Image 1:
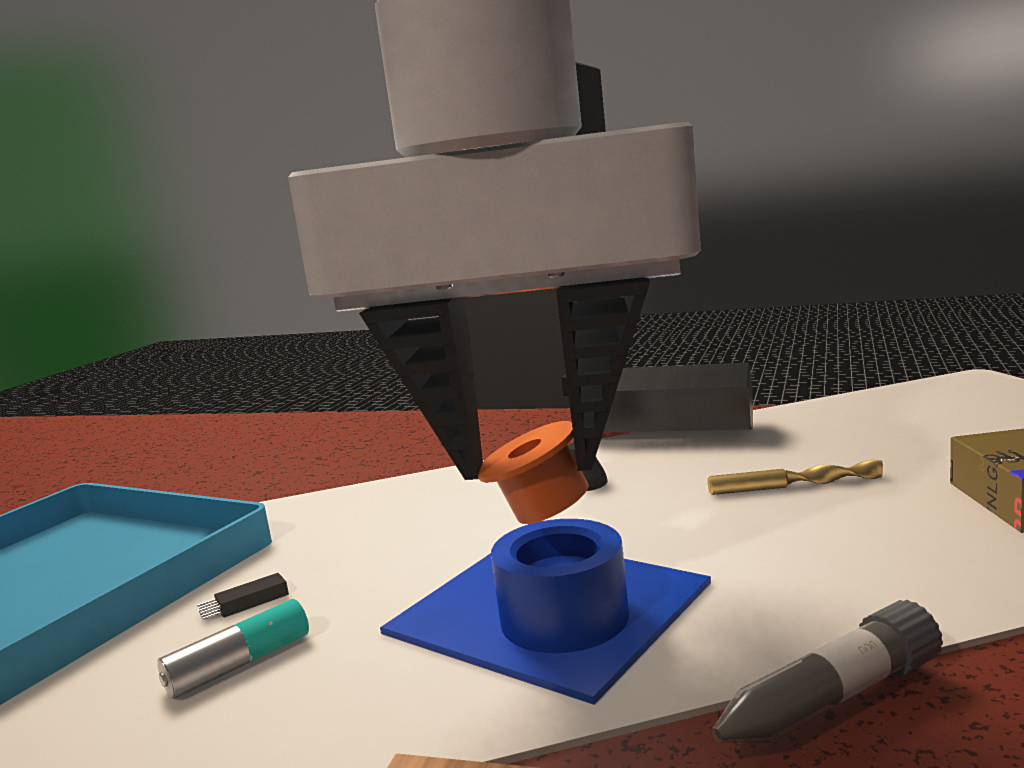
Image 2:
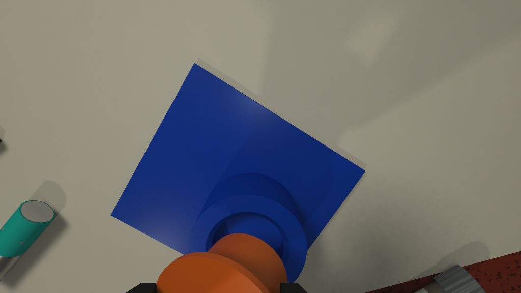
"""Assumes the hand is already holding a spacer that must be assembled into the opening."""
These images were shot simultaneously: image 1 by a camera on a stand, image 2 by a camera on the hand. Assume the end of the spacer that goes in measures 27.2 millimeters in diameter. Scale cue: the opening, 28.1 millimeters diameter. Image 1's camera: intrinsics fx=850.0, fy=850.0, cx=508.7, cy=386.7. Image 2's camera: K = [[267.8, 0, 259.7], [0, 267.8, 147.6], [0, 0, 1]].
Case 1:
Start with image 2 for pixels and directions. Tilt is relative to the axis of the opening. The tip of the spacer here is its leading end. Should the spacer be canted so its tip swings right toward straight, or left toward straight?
Left
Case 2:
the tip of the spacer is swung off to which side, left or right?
right
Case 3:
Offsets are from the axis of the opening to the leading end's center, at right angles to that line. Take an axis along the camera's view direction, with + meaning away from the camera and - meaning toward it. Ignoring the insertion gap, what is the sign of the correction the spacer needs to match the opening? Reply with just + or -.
+
